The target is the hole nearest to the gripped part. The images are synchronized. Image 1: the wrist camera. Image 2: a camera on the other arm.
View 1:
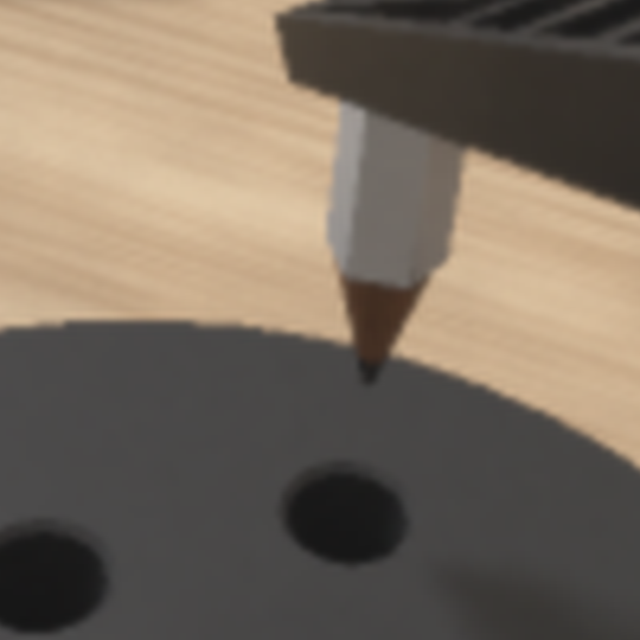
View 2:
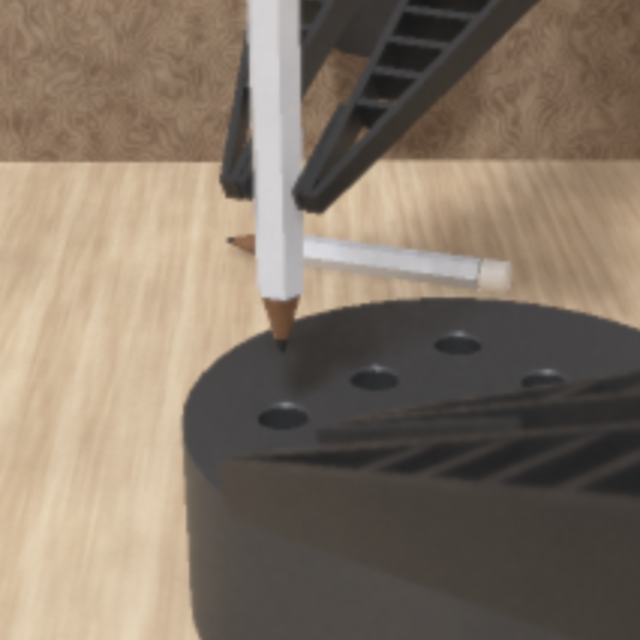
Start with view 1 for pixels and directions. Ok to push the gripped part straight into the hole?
Yes. It's lined up and straight, so push it straight in.
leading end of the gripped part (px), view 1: (368, 381)
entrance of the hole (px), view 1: (348, 511)
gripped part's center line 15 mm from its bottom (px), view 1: (389, 231)
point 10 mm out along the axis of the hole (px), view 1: (363, 423)
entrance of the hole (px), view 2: (283, 415)
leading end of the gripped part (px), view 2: (282, 351)
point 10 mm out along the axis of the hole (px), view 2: (282, 371)
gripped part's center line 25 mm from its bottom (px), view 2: (279, 233)
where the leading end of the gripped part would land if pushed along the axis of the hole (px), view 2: (283, 416)
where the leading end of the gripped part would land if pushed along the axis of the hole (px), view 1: (347, 511)

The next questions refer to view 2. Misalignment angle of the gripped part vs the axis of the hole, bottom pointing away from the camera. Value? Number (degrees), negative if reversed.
1
